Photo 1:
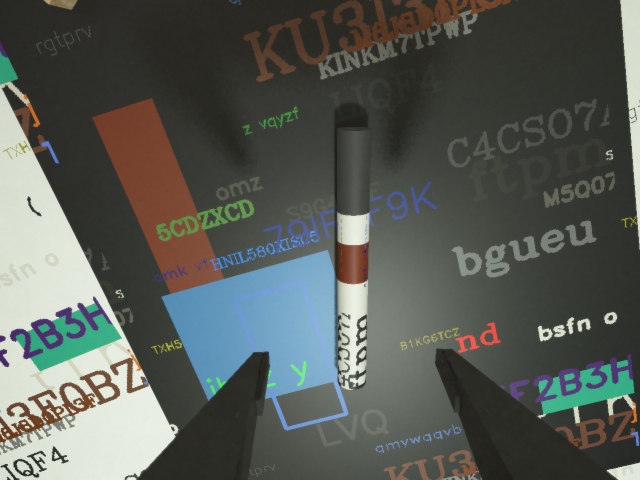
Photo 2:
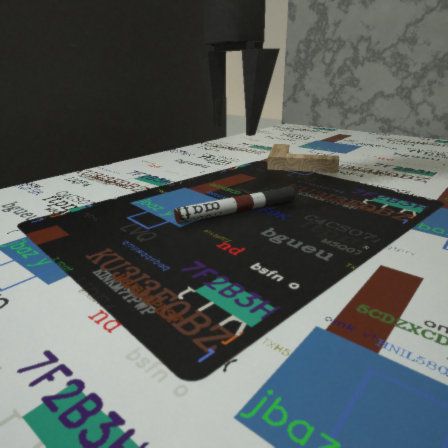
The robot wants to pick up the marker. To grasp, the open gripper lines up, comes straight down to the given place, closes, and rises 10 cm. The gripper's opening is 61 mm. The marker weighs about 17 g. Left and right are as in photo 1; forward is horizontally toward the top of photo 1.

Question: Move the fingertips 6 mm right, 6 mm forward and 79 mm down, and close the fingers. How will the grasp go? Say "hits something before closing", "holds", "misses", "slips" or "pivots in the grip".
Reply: holds
